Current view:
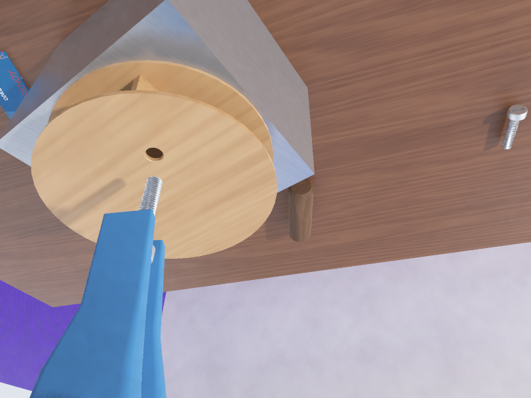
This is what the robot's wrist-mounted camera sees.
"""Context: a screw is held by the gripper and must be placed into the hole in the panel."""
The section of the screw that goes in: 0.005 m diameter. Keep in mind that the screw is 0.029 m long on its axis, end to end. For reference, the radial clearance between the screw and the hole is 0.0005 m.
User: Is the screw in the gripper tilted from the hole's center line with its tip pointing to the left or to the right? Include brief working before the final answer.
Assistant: Tip at (155, 180)
10 mm back along its center line: (148, 204)
If it were straight, that would be at (151, 204)
The difference has a component of 2.0 px to the left
At about 3.39 px/mm, that's 2.0 / 3.39 = 0.6 mm
Its back end leans asin(0.6 / 10) = 3° that way, so its tip points to the right
Answer: right
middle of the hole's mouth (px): (154, 154)
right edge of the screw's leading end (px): (162, 182)
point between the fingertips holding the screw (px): (136, 232)
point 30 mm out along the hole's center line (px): (141, 223)
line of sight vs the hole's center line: 43°
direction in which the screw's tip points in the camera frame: [0.00, -0.77, 0.63]
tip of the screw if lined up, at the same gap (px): (149, 180)
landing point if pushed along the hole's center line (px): (159, 155)
